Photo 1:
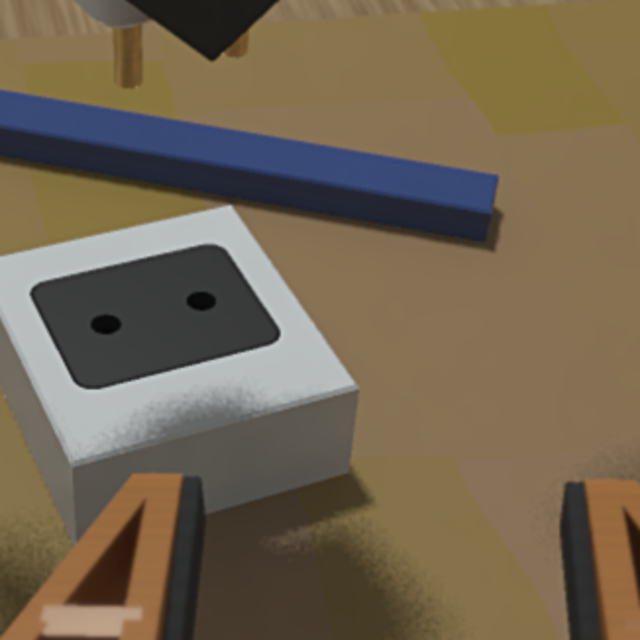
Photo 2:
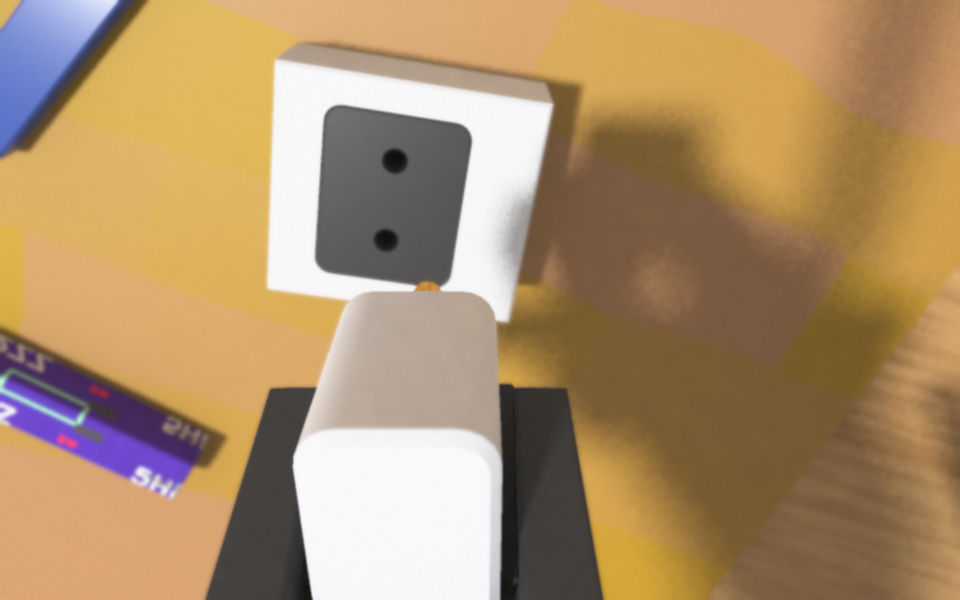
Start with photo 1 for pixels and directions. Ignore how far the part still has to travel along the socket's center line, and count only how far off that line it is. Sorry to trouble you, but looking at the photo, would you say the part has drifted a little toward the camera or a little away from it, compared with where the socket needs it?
toward
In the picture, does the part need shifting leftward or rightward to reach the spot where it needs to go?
It needs shifting leftward.
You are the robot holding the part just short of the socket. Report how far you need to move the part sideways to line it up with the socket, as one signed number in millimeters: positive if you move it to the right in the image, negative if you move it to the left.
-4.5 mm
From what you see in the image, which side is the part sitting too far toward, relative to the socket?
The right
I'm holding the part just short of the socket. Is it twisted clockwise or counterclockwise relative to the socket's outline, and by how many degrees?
Counterclockwise, 9 degrees.
